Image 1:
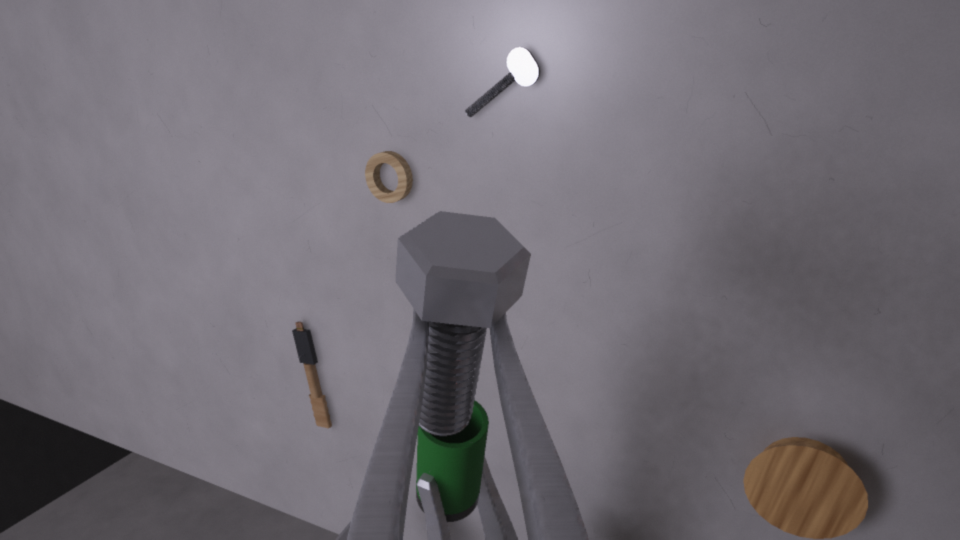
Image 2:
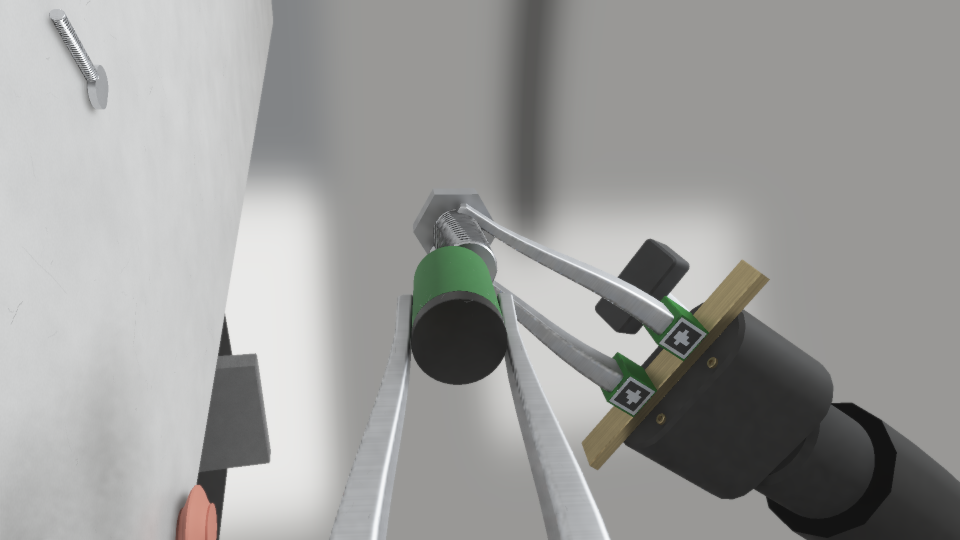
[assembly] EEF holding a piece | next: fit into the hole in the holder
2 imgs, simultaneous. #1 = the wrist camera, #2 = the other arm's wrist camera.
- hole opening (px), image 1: [453, 419]
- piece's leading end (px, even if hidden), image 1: [441, 413]
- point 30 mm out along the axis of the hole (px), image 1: [458, 356]
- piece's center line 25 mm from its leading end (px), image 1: [449, 358]
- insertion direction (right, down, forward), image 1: [-0.08, 0.81, 0.58]
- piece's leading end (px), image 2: [469, 269]
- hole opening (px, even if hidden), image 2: [452, 281]
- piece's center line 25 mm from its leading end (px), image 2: [462, 249]
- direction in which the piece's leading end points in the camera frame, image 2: [0.12, 0.30, -0.95]
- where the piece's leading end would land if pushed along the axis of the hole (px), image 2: [471, 278]
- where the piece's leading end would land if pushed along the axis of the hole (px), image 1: [440, 429]

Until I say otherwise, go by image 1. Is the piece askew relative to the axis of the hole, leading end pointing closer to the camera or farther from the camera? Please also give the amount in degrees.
0.1 degrees closer

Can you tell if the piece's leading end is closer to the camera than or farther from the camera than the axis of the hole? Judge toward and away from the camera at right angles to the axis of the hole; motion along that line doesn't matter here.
closer

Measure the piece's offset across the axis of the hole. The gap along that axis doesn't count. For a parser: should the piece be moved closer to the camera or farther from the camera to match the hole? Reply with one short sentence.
It should be moved farther from the camera.

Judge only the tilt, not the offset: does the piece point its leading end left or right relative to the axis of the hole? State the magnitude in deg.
2.9 degrees left

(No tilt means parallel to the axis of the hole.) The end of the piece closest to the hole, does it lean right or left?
It leans left.

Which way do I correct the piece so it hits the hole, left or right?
right

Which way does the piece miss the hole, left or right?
left

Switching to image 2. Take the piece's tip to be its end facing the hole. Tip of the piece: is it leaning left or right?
Right.
